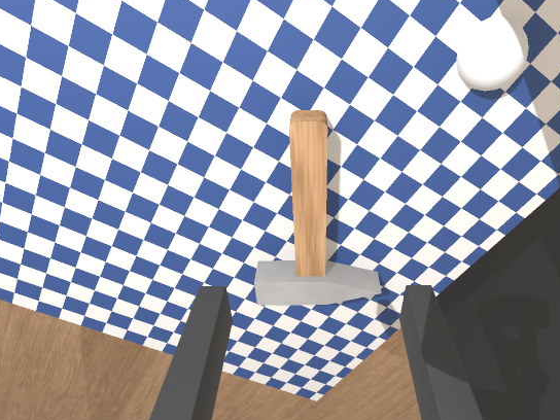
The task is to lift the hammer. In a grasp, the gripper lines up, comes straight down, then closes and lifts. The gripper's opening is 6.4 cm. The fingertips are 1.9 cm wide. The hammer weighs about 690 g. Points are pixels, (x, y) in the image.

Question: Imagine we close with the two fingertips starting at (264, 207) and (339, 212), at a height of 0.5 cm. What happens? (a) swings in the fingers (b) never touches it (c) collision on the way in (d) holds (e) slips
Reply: a
